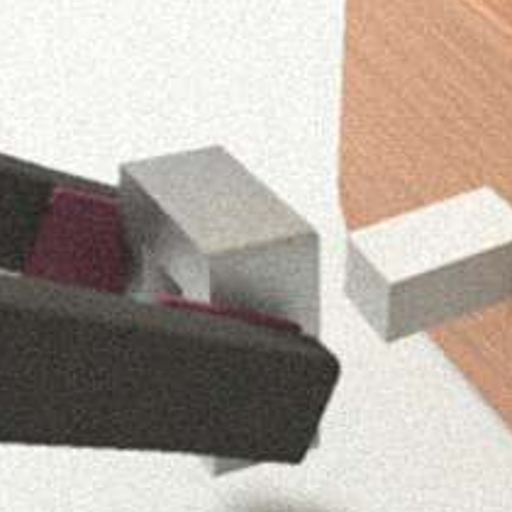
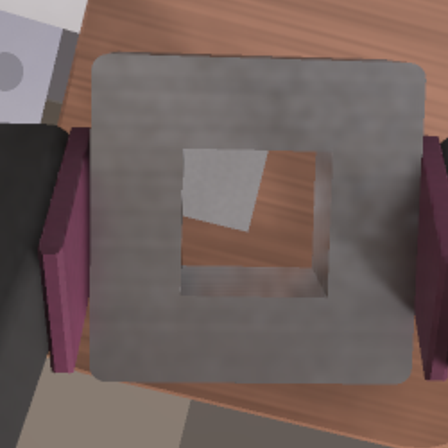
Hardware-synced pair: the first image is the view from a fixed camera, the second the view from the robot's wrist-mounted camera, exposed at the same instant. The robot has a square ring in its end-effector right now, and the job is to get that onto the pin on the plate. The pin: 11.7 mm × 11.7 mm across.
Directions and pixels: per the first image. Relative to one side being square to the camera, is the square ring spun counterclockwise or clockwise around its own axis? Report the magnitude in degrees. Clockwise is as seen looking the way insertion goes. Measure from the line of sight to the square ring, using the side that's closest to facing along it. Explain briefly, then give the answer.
Across its leading end, its midline runs from (266, 182) to (268, 391)
Square to the camera, that would run from (240, 175) to (295, 407)
So it's rolled about 31° clockwise
Answer: Clockwise, 31 degrees
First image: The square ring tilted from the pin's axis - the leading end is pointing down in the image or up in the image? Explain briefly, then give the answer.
Leading end at (267, 290)
10 mm back along its center line: (202, 305)
If it were straight, that would be at (203, 312)
The difference has a component of 7.1 px up in the image
At about 7.25 px/mm, that's 7.1 / 7.25 = 1.0 mm
Its back end leans asin(1.0 / 10) = 6° that way, so its leading end points down in the image
Answer: Down
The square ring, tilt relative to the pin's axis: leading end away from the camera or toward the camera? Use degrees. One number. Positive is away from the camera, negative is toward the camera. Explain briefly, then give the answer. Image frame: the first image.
If it were straight, the square ring would be seen about 70° from end-on
It's seen about 68° from end-on
Its back end leans 70 - 68 = 2° toward the camera, so its leading end points away from the camera
Answer: 2
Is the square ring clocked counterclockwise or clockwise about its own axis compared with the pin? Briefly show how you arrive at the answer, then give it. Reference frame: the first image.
Across its leading end, its midline runs from (266, 182) to (268, 391)
Matched to the pin, that would run from (277, 195) to (257, 376)
So it's rolled about 13° counterclockwise
Answer: Counterclockwise
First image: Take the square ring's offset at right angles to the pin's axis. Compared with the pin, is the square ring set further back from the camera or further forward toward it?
Further back
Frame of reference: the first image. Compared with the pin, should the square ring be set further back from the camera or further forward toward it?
Further forward
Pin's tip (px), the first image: (366, 289)
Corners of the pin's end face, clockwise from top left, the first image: (346, 234), (390, 283), (385, 345), (343, 294)
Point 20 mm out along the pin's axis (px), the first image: (241, 333)
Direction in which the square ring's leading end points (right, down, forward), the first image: [0.93, -0.16, 0.34]
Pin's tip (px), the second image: (214, 175)
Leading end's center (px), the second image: (248, 202)
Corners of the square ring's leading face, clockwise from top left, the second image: (103, 50), (399, 59), (386, 344), (100, 341)
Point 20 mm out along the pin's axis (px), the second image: (212, 180)
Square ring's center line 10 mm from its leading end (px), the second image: (253, 215)
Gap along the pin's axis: 13.5 mm
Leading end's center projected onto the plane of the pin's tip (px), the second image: (246, 197)
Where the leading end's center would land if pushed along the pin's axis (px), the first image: (349, 261)
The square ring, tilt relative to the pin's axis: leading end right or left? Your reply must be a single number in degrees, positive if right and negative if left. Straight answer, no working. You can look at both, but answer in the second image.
-2
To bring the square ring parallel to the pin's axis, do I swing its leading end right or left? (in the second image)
Right
